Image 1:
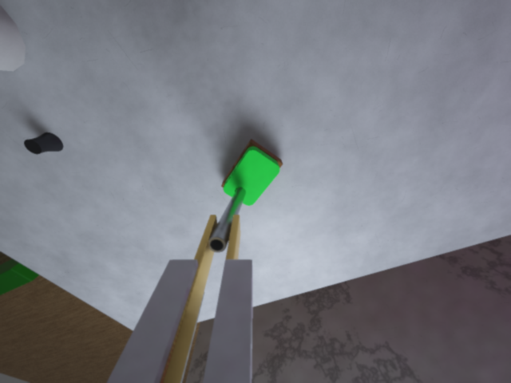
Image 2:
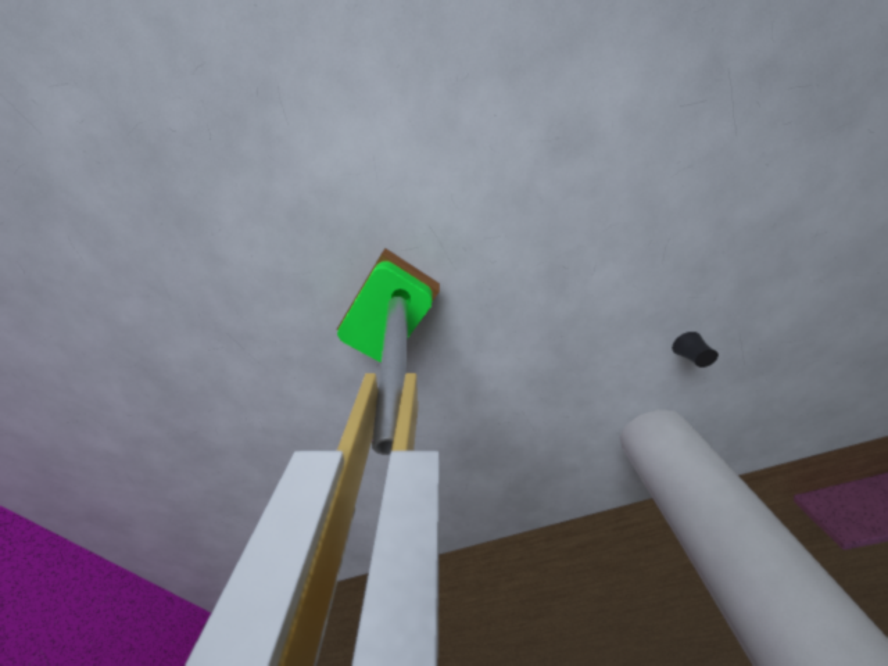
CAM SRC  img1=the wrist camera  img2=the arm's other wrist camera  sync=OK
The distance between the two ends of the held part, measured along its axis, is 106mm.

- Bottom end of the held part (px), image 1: (240, 192)
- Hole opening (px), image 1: (240, 191)
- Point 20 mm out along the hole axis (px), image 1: (238, 199)
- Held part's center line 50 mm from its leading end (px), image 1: (232, 209)
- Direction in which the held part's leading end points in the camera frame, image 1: [0.08, -0.33, 0.94]
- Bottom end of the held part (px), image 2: (397, 305)
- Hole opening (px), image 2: (400, 298)
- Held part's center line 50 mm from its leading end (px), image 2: (394, 354)
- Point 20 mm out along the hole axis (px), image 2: (397, 310)
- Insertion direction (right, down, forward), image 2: [0.00, -0.48, 0.87]
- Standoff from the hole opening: 6.2 mm
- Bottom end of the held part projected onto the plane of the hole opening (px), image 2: (399, 301)
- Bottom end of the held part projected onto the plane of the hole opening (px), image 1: (241, 190)

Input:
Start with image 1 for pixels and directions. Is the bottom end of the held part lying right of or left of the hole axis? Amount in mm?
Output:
Right, 1.0 mm

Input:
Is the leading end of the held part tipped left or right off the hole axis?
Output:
Right

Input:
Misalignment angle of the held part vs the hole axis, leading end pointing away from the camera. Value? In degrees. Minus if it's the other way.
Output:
9

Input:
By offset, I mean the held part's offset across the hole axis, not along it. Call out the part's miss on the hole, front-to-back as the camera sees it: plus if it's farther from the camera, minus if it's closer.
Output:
-2.7 mm

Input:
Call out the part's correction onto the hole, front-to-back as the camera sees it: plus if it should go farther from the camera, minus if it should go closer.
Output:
+2.7 mm
